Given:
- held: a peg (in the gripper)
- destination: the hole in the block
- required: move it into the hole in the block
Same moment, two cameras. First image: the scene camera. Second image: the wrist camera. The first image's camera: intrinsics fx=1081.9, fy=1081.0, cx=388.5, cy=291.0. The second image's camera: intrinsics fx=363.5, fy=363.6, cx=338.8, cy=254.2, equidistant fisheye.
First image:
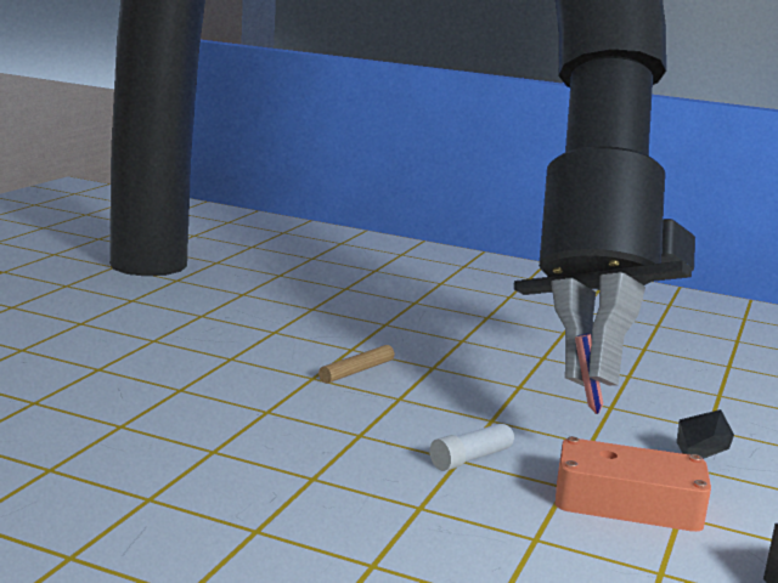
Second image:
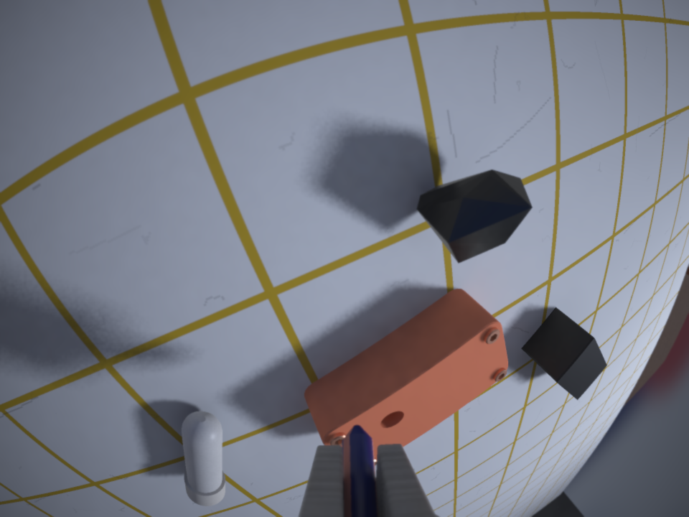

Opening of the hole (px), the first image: [608, 454]
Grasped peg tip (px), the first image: [597, 413]
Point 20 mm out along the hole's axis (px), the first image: [614, 418]
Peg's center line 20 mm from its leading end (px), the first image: [590, 376]
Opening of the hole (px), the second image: [392, 419]
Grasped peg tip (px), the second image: [356, 426]
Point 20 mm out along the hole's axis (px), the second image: [419, 464]
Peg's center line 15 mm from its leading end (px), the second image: [358, 473]
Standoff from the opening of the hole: 11 mm
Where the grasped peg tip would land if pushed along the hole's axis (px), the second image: [343, 400]
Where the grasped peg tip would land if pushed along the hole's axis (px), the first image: [594, 431]
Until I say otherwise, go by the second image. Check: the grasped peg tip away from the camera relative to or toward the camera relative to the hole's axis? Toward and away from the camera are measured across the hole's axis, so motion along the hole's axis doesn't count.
Toward
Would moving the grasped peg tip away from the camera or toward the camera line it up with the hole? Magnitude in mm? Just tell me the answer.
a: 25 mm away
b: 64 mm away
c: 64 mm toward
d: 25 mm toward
a
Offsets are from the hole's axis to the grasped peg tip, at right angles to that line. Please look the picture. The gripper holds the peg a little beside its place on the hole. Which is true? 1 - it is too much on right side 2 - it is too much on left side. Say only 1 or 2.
2
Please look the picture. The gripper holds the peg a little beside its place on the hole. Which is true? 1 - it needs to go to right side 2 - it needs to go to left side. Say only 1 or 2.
1
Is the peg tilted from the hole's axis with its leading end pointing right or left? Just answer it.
Right
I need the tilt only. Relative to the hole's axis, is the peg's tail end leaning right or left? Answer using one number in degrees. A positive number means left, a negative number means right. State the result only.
19
